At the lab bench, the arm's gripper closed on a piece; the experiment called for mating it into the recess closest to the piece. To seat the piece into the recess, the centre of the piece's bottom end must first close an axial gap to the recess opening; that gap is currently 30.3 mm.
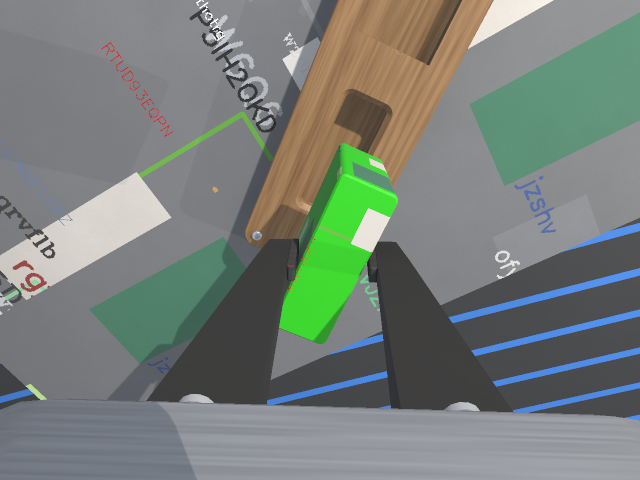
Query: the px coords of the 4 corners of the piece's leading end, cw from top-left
[341, 143], [381, 161], [326, 275], [288, 260]

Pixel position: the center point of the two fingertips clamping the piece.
[332, 246]

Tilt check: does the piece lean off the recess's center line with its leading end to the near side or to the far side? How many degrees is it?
5° to the far side

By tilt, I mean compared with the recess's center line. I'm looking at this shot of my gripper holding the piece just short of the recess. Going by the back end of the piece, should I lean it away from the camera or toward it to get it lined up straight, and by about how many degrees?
Away from the camera, 5°

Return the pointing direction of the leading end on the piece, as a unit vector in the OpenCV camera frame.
[0.03, -0.37, 0.93]

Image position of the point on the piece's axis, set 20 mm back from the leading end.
[332, 233]

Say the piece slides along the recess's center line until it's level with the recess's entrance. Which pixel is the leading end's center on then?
[333, 183]

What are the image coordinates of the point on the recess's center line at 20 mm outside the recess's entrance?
[342, 175]

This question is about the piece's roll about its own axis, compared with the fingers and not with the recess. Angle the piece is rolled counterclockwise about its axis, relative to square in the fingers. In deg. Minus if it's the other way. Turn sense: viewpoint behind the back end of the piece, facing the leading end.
-23

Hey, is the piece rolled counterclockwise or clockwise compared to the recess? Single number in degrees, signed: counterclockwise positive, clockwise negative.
0

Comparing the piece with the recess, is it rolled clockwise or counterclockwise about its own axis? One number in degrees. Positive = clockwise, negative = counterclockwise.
0

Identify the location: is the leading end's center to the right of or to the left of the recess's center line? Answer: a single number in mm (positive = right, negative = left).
-3

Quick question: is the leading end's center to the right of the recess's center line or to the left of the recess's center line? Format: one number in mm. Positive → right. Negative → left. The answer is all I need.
-3

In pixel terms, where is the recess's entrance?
[341, 159]

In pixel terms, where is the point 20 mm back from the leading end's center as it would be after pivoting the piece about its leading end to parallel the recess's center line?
[333, 238]

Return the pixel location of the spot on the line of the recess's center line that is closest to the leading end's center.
[342, 185]

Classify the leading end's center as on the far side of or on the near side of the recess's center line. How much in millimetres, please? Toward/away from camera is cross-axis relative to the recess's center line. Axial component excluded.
10 mm to the far side

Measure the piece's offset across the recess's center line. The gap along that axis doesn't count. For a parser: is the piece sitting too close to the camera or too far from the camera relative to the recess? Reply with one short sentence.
It is too far from the camera.

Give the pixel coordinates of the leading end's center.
[333, 213]
